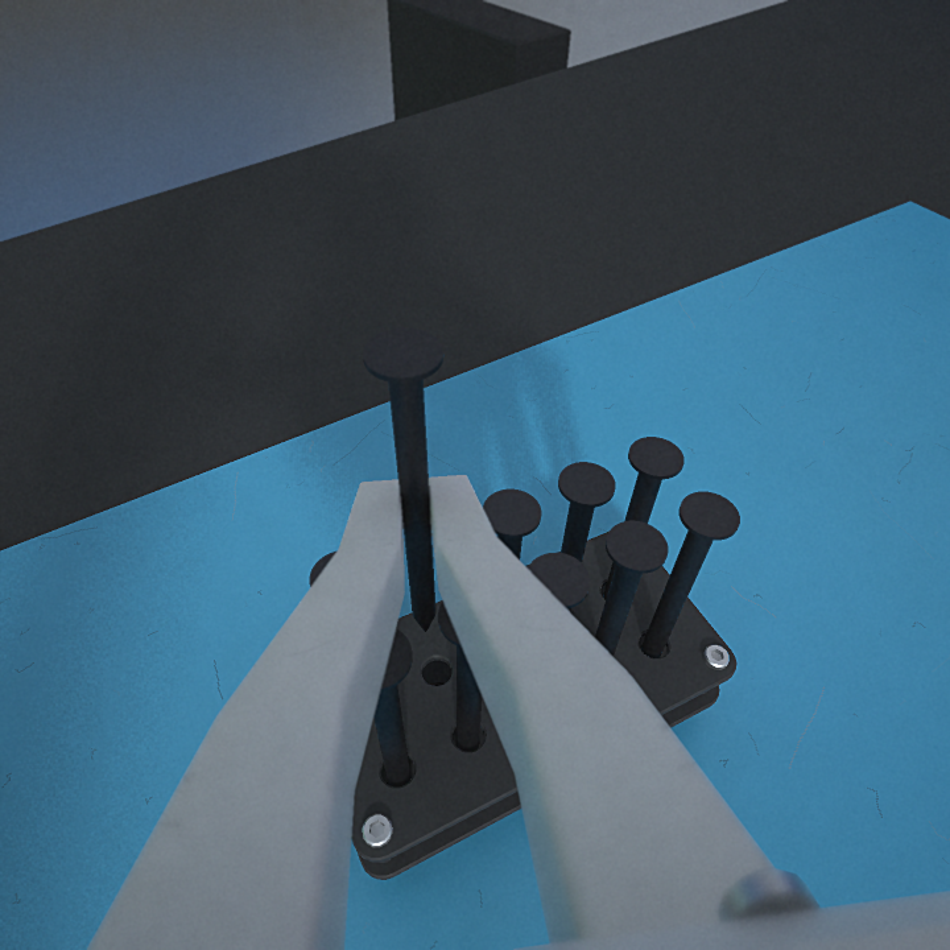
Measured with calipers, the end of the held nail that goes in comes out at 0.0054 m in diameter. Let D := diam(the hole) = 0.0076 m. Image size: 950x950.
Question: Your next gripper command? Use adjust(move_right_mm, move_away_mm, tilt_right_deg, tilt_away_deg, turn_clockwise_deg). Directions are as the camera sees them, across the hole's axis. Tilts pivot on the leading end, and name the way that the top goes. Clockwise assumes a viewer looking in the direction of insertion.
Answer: adjust(2.1, -2.7, 0, 0, 0)
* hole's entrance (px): [436, 670]
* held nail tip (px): [425, 630]
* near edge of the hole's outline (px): [437, 684]
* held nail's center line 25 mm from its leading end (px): [420, 569]
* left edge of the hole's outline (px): [421, 671]
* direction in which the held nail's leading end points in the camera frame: [-0.01, 0.67, 0.74]
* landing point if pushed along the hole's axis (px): [427, 661]
